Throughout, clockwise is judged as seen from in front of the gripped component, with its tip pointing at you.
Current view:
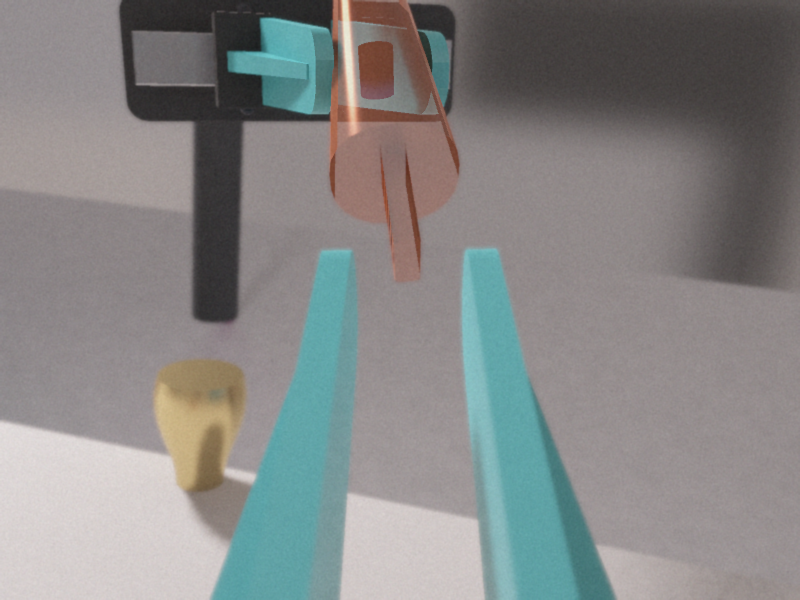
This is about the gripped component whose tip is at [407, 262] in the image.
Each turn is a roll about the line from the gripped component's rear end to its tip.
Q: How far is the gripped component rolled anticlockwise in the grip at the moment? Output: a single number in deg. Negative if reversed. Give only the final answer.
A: +10.8
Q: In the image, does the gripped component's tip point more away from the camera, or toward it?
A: Toward
